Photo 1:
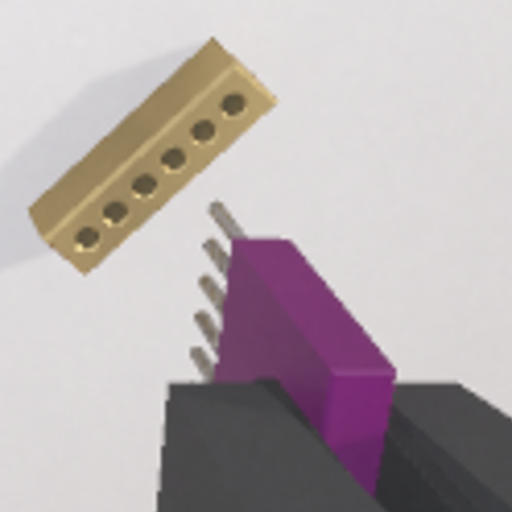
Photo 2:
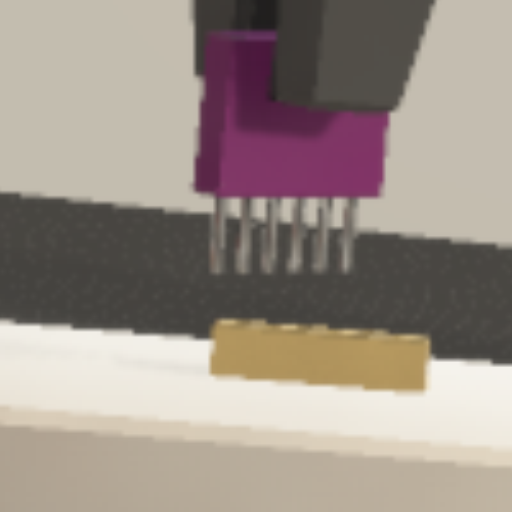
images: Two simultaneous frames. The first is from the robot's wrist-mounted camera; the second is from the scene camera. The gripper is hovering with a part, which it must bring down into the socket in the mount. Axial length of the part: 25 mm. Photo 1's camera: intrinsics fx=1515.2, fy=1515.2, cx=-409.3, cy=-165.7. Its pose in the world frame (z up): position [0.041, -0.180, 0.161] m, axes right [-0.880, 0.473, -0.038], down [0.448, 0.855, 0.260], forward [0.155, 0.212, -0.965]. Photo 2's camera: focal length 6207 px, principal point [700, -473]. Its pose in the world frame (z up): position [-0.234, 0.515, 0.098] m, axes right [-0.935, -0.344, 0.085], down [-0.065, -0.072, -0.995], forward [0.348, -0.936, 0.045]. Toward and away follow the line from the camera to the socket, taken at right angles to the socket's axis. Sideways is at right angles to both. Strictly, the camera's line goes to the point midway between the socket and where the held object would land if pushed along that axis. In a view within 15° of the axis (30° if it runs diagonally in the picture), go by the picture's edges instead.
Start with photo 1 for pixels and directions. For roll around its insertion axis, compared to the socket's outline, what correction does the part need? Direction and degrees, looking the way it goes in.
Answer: Clockwise 41°
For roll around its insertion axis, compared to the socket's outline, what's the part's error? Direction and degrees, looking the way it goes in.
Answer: Counterclockwise 41°
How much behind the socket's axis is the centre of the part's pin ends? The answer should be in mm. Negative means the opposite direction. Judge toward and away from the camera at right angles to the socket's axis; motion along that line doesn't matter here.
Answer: +8.3
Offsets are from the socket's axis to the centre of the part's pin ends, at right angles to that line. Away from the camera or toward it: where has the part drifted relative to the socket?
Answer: Away from it
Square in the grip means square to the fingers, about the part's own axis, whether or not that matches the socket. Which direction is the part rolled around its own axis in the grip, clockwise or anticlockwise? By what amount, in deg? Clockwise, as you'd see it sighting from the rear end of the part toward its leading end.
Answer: 0 degrees
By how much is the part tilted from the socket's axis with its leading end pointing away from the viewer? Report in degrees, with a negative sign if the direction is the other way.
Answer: -2
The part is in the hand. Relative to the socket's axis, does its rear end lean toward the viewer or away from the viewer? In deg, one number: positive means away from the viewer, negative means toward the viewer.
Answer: +2
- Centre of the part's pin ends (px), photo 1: [204, 299]
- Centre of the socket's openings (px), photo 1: [159, 173]
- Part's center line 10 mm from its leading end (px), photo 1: [252, 372]
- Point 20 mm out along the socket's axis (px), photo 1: [245, 299]
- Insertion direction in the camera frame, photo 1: [0.04, -0.26, 0.96]
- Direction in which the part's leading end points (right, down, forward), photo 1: [0.01, -0.28, 0.96]
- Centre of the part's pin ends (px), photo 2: [280, 271]
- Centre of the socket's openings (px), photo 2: [322, 329]
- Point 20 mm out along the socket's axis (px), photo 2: [339, 145]
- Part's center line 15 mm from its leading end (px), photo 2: [293, 132]
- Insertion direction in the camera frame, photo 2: [-0.09, 1.00, -0.04]
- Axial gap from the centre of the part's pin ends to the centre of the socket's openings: 6.5 mm
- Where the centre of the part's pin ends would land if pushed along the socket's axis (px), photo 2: [275, 332]
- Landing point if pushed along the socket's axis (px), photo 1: [178, 259]
